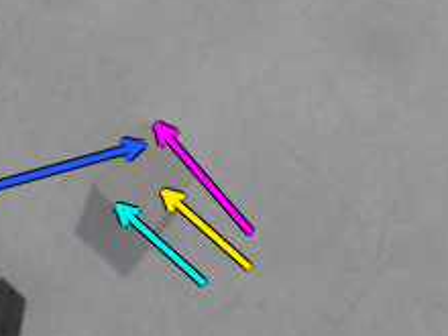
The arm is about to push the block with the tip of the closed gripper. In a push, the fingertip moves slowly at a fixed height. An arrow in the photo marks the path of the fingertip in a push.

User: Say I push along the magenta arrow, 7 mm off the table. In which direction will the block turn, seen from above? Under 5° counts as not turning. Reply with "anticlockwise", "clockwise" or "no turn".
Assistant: anticlockwise
